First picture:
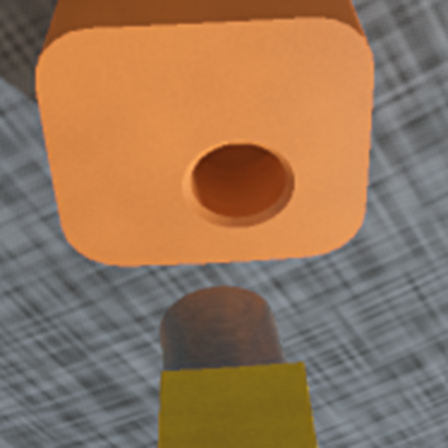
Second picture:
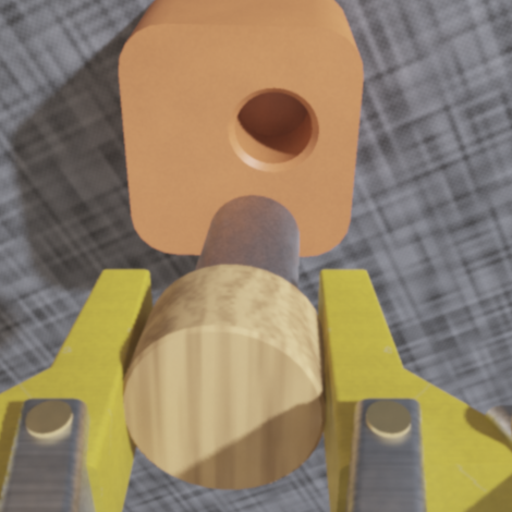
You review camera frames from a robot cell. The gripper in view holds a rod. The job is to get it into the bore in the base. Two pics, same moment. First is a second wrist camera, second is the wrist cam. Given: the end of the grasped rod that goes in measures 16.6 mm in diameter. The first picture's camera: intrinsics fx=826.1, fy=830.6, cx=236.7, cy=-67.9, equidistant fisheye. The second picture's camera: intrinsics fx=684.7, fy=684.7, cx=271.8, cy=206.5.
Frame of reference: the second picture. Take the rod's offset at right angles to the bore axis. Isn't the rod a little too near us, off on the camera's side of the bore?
No
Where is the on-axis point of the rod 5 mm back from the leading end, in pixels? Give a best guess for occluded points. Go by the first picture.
[222, 352]
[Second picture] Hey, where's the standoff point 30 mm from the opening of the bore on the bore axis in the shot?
[273, 195]
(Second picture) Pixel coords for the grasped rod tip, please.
[254, 237]
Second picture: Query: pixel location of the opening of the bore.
[273, 131]
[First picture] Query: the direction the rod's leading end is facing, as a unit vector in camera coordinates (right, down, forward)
[-0.15, -0.30, 0.94]
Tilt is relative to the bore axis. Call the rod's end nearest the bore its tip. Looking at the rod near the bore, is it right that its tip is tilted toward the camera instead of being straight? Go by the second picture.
No
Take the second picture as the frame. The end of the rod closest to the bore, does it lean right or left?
It leans right.
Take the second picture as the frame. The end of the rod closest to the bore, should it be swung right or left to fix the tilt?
It should be swung left.
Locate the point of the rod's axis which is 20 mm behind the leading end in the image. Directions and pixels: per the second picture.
[243, 294]
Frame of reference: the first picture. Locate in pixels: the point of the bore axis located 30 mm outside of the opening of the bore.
[249, 307]
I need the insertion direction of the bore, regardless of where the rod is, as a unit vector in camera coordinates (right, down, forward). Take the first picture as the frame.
[-0.05, -0.36, 0.93]
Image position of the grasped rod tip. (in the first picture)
[217, 327]
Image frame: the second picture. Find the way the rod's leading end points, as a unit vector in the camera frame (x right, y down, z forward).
[0.06, -0.40, 0.91]
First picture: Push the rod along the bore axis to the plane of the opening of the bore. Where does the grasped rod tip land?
[210, 172]
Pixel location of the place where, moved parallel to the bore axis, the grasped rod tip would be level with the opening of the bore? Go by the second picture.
[257, 150]
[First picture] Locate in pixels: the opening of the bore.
[238, 186]
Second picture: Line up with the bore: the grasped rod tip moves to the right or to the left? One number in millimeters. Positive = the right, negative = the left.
3
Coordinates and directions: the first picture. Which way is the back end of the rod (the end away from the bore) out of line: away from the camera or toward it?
Toward it
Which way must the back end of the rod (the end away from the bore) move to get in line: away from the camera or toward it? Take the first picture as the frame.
Away from the camera
